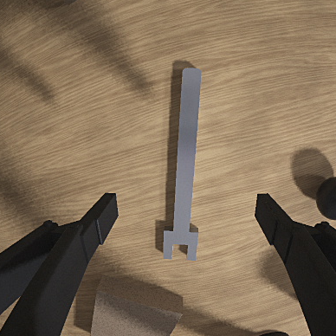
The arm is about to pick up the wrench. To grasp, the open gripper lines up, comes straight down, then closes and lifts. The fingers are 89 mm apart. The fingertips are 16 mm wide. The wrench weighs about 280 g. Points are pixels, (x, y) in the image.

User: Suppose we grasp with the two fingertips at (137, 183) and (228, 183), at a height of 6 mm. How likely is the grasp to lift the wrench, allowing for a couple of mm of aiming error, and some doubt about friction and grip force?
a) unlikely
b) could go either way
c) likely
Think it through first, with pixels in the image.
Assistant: Way in: clear.
The fingers overlap it by 4 mm from their tips.
Width at the pads: 16 mm
Once gripped, the pads press on it head-on.
Weight: about 280 g
Center of mass: (184, 183), 0 mm horizontally from the middle of where it's gripped
The pads can hold that.
Answer: c
